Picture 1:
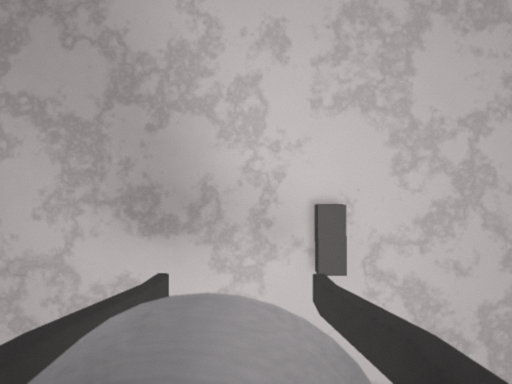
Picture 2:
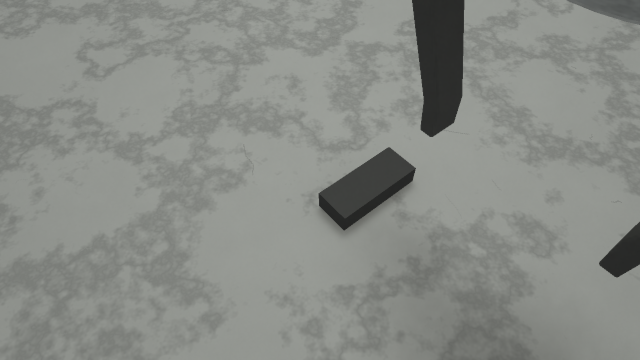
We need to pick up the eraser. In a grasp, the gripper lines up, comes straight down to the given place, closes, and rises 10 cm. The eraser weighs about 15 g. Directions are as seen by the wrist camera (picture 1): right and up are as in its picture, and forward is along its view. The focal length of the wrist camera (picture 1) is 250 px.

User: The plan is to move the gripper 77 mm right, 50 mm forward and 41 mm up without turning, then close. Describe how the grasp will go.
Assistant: The fingers miss it, and close on air.
